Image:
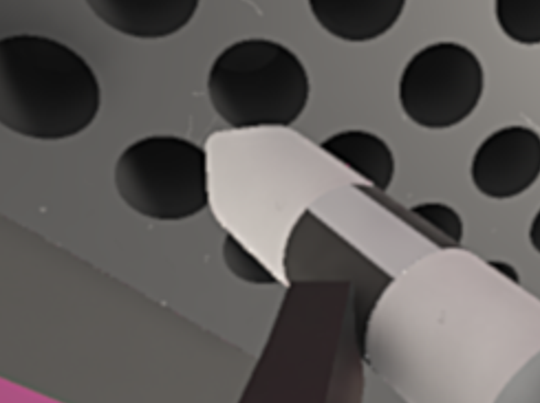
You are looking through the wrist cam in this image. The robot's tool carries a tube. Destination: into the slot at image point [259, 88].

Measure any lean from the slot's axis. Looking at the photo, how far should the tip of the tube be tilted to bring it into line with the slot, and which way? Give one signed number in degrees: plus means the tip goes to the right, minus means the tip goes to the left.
20.0°
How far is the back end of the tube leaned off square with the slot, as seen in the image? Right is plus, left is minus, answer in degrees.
20.0°
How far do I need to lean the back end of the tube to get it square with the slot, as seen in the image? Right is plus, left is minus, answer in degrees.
-20.0°
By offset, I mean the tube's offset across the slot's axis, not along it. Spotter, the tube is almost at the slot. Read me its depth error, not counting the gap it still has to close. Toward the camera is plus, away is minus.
+1 mm
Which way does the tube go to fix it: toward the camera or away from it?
Away from the camera, 1 mm.
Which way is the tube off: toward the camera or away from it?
Toward the camera, 1 mm.
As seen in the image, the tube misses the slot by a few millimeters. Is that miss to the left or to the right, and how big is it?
To the left, 7 mm
